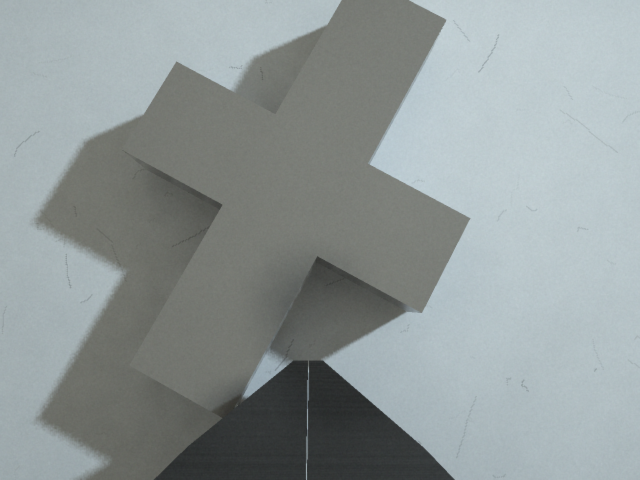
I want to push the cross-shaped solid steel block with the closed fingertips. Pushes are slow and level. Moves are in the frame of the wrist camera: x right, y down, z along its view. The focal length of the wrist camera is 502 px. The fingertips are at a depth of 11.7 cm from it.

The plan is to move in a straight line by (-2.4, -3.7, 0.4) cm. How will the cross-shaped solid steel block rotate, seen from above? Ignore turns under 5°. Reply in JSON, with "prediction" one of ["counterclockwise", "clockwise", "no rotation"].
{"prediction": "clockwise"}
